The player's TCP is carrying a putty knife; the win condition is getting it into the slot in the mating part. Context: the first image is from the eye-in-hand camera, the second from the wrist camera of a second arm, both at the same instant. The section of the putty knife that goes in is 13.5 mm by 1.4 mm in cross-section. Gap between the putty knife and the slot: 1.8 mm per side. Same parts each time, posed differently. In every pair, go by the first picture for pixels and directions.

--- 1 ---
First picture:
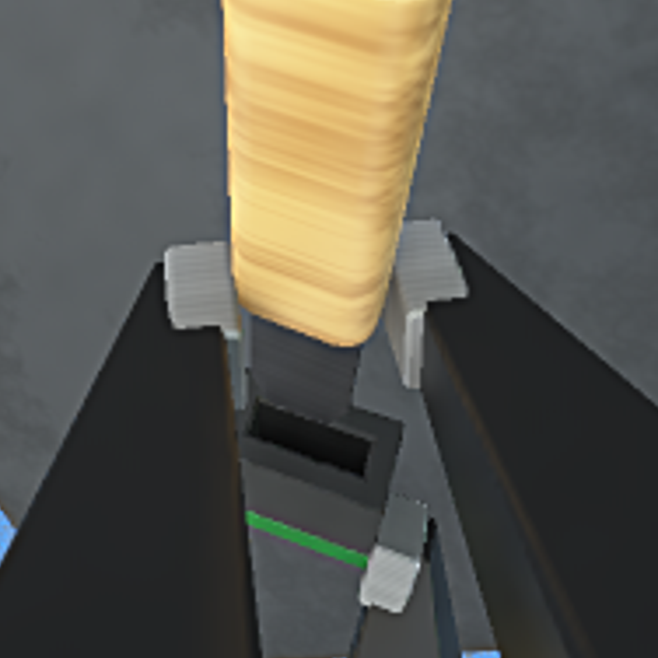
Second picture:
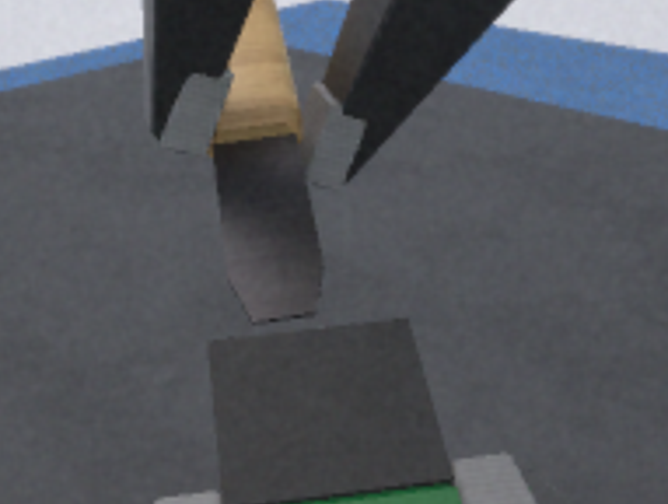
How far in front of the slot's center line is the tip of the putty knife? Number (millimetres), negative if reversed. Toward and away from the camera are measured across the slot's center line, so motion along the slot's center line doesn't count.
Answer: -0.8
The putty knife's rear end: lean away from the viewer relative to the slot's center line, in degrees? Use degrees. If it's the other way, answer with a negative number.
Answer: 0

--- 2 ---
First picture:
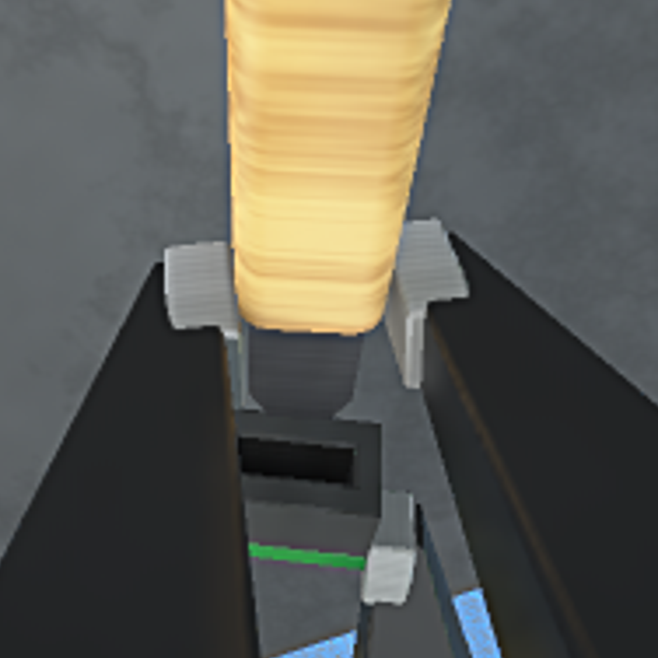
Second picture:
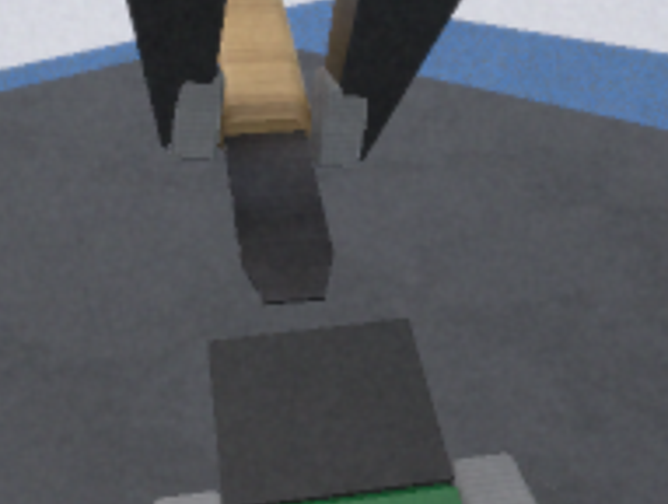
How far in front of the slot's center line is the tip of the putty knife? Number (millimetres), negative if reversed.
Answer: -2.2
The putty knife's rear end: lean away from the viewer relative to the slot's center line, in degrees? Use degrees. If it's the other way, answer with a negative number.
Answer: 1

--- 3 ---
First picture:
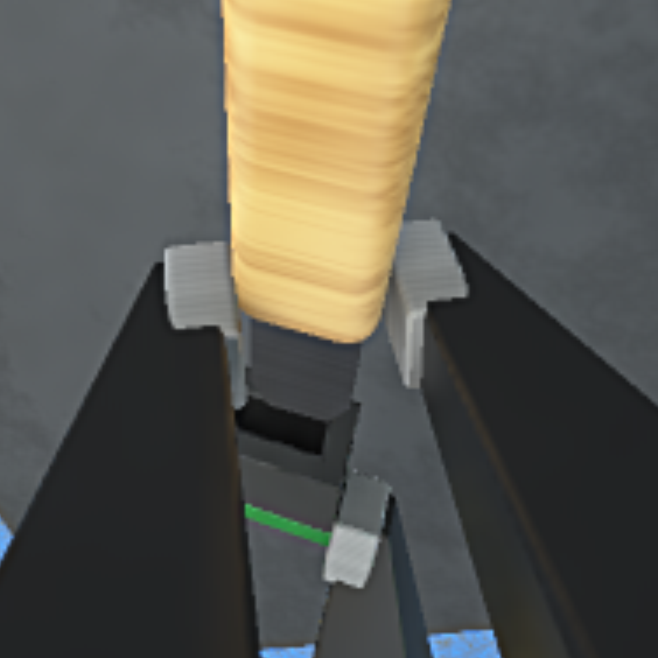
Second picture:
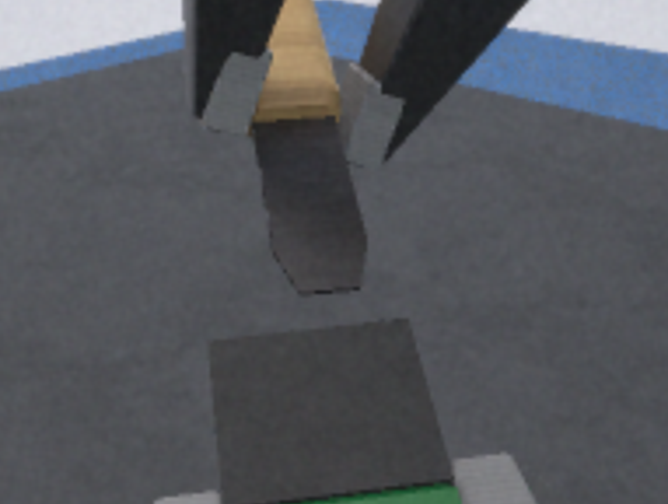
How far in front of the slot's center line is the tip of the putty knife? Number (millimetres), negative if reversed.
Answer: 2.0
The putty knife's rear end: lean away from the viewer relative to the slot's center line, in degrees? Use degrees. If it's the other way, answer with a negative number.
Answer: 0

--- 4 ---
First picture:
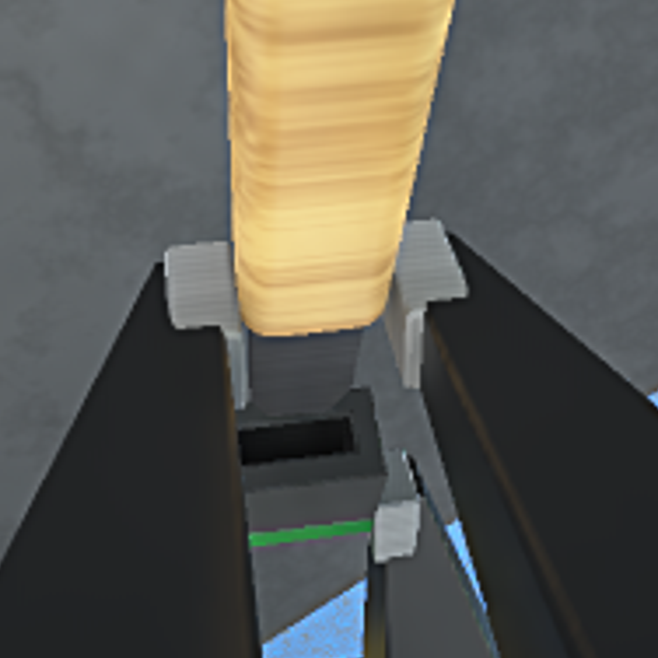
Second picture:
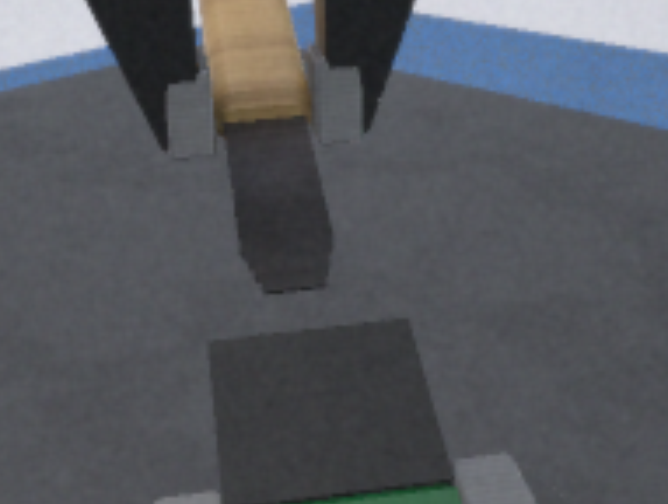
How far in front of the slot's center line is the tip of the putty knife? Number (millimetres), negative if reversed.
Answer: 0.0
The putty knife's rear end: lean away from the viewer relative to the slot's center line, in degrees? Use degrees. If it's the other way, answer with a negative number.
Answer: 0
